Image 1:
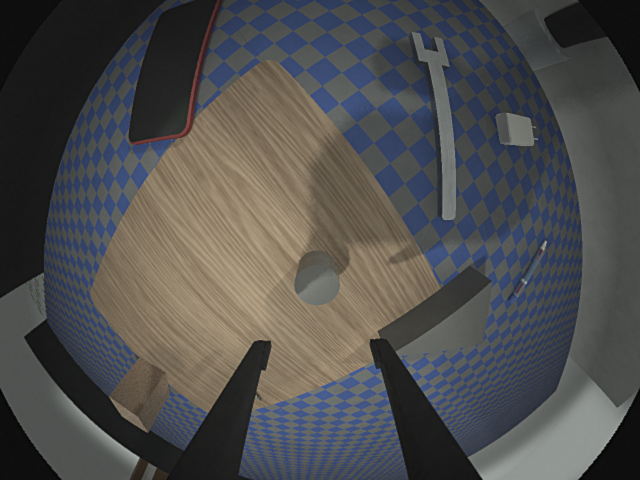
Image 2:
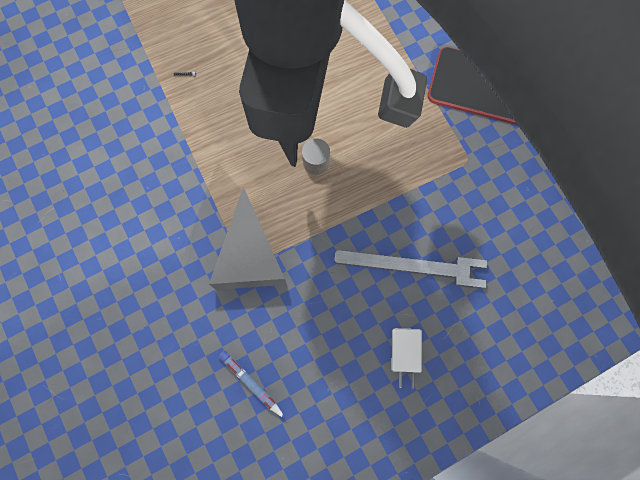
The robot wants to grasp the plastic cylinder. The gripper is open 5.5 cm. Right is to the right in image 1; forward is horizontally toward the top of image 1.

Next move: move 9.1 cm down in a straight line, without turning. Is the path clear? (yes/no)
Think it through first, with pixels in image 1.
Path of the gripper's tip: (320, 344) to (319, 275)
Height above the table: 7.1 cm to -2.0 cm
After 7.2 cm, a finger hits the table at (354, 286).
Answer: no
